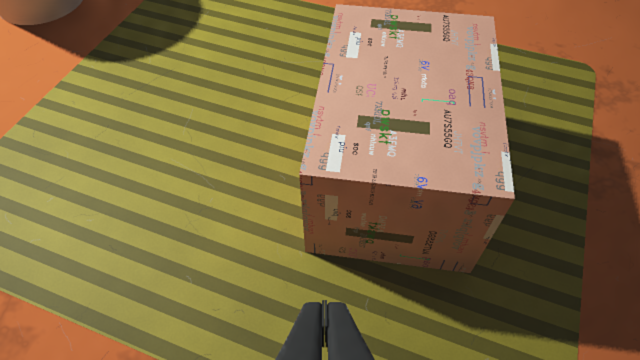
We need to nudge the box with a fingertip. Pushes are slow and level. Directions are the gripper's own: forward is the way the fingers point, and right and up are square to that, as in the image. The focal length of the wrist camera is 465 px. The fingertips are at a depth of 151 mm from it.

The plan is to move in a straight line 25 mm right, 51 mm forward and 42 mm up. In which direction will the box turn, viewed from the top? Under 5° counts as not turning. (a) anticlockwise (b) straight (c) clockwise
b

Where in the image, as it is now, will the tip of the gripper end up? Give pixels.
(384, 151)

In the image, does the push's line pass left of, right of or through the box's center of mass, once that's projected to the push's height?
Through it

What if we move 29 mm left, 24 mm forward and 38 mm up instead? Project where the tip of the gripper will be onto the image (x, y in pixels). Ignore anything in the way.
(242, 179)

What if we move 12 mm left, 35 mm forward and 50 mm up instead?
(291, 140)
